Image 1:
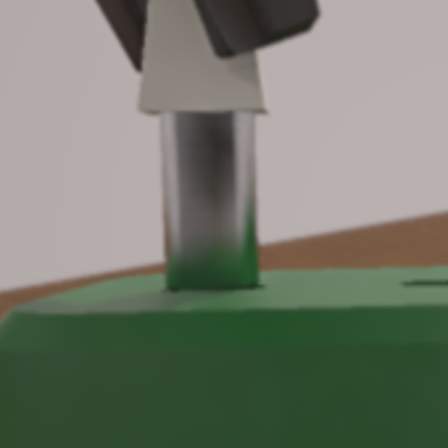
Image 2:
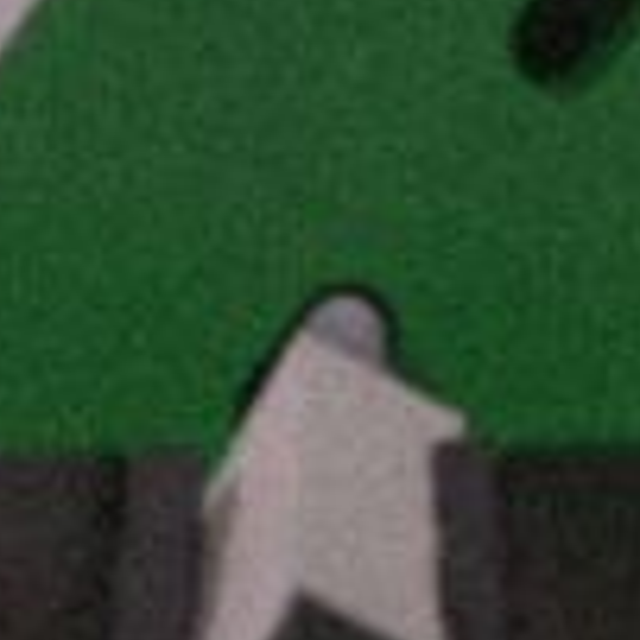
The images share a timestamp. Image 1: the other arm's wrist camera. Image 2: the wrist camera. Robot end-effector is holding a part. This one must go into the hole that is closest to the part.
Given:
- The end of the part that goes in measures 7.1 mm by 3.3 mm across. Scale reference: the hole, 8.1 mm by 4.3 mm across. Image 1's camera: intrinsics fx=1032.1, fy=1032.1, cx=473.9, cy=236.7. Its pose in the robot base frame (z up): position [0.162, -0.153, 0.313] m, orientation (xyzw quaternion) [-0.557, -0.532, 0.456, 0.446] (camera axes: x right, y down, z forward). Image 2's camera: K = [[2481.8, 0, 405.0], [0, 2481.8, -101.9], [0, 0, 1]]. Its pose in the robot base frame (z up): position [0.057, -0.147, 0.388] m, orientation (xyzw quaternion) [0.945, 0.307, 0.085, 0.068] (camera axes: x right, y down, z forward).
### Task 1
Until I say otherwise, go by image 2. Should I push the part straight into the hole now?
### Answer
No. Roll the part 6.7° clockwise, as seen from its tail end. Then slide it straight in.
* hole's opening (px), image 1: [214, 288]
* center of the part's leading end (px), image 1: [213, 286]
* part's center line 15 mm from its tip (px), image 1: [206, 88]
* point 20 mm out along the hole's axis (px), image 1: [205, 24]
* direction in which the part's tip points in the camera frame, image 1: [0.02, 1.00, 0.06]
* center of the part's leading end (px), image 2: [320, 379]
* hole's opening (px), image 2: [317, 373]
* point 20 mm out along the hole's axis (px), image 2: [305, 554]
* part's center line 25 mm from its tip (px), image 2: [310, 623]
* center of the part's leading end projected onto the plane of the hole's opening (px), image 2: [321, 377]
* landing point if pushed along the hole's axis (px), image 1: [213, 288]
